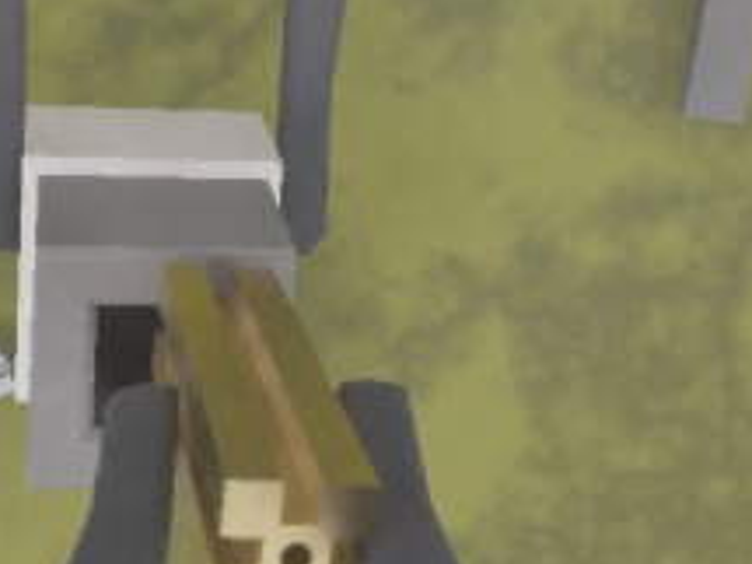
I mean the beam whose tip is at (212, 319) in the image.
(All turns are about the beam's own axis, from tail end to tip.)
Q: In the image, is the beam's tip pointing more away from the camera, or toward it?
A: away
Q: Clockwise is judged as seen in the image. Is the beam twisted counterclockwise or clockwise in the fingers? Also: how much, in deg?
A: 7.2° clockwise
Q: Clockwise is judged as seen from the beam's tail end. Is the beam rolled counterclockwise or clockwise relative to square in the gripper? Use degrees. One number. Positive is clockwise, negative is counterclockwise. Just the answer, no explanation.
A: +7.2
